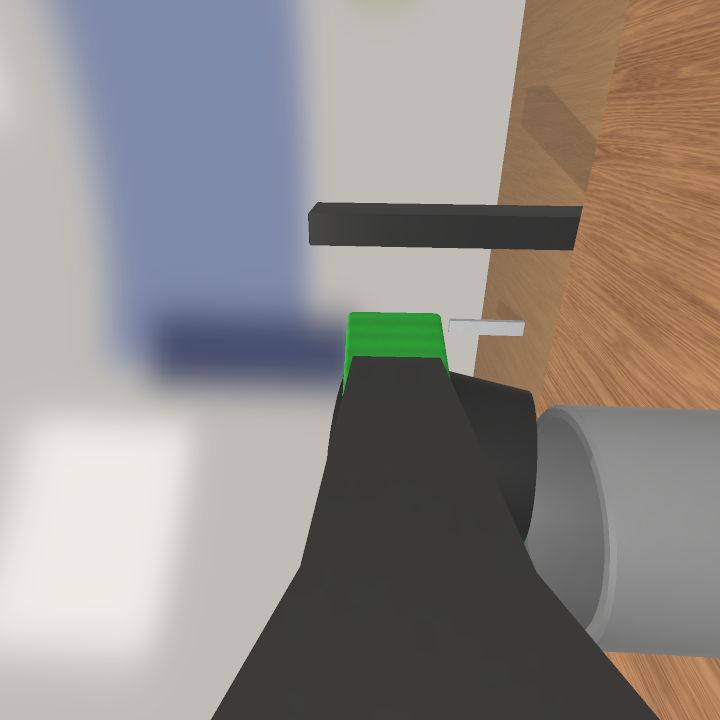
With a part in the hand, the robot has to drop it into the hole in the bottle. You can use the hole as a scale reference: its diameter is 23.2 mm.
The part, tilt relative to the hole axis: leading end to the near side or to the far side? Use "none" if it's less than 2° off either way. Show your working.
If it were straight, the part would be seen about 73° from end-on
It's seen about 81° from end-on
Its rear end leans 81 - 73 = 8° to the far side, so its leading end points to the near side
Answer: Near side
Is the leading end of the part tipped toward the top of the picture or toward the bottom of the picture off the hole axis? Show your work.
Leading end at (522, 464)
10 mm back along its center line: (441, 455)
If it were straight, that would be at (442, 461)
The difference has a component of 6.8 px toward the top of the picture
At about 7.99 px/mm, that's 6.8 / 7.99 = 0.9 mm
Its rear end leans asin(0.9 / 10) = 5° that way, so its leading end points toward the bottom of the picture
Answer: Down
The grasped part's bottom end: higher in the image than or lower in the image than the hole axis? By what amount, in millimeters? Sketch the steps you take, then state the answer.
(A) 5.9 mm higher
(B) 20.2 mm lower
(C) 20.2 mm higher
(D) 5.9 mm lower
Leading end at (522, 464), hole at (555, 517)
Gap along the axis ≈ 2.5 mm
Pushed straight in, it lands at (543, 465)
Its miss has a component of 51.3 px toward the top of the picture
Scale that way ≈ 8.67 px/mm
Offset = 51.3 / 8.67 = 5.9 mm
Answer: A
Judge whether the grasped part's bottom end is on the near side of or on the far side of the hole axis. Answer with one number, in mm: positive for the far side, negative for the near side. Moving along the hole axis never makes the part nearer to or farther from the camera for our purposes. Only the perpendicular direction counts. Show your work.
Leading end at (522, 464), hole at (555, 517)
Gap along the axis ≈ 2.5 mm
Pushed straight in, it lands at (543, 465)
Its miss has a component of 9.3 px to the far side
Scale that way ≈ 3.0 px/mm
Offset = 9.3 / 3.0 = 3.1 mm
Answer: 3.1
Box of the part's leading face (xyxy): [511, 390, 537, 543]
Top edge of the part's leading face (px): (525, 392)
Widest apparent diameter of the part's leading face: 153 px
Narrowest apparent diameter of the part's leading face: 25 px
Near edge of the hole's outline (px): (603, 526)
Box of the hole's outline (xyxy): [524, 417, 604, 634]
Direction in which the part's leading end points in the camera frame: [0.98, 0.08, -0.20]
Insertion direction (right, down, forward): [1.00, 0.03, -0.05]
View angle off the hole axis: 70°
